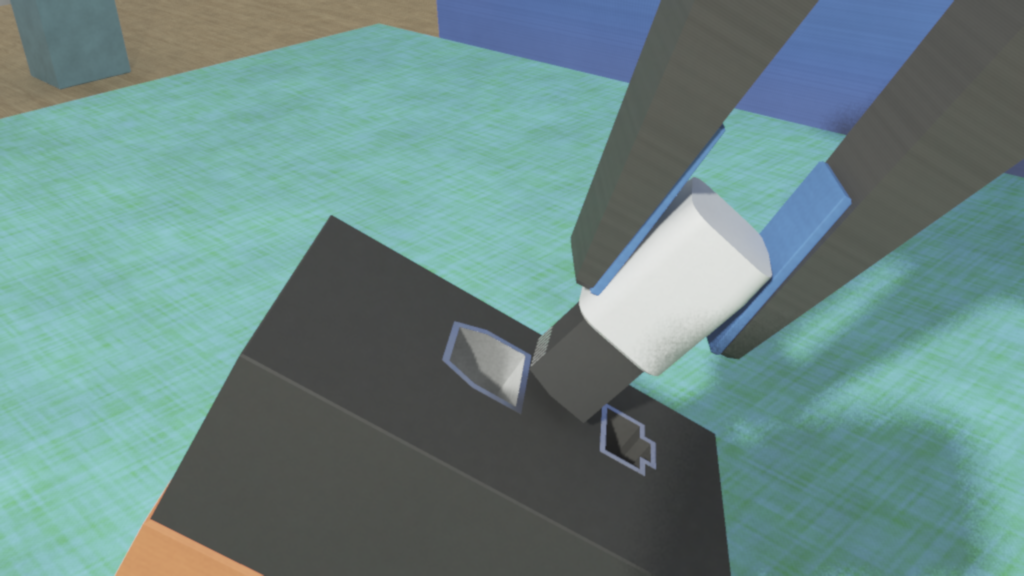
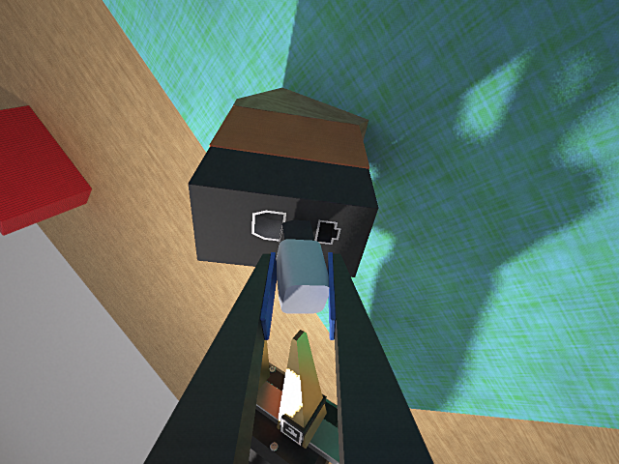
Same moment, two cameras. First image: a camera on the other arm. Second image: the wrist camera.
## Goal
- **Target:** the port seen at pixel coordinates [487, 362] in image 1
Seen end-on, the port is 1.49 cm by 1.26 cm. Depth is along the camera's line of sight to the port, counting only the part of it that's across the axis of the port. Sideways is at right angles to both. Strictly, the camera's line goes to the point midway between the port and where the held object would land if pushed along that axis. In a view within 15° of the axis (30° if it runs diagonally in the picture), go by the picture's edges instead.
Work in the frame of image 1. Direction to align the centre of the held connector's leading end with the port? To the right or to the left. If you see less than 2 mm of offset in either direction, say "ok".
Left
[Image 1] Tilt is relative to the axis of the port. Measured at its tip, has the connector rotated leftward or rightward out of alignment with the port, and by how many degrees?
Leftward, 10°
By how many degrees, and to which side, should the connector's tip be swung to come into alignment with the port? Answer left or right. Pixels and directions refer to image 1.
10 degrees, right
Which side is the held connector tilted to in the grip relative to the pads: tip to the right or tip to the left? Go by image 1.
Left
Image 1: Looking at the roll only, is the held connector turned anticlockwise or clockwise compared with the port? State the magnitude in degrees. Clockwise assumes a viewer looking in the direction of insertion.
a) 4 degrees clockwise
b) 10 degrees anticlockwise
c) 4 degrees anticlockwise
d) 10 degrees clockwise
a
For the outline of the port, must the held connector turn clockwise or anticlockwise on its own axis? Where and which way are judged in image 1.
Anticlockwise
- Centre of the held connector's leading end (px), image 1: (560, 377)
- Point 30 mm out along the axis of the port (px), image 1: (586, 224)
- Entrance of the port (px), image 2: (268, 225)
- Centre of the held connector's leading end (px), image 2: (293, 232)
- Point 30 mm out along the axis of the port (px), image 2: (259, 273)
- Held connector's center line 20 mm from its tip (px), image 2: (299, 264)
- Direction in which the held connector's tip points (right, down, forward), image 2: [-0.17, -0.65, 0.74]
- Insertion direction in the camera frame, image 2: [0.00, -0.64, 0.77]
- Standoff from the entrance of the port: 3.7 mm
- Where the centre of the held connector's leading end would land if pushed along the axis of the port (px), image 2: (294, 227)
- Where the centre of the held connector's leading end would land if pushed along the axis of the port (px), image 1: (548, 392)
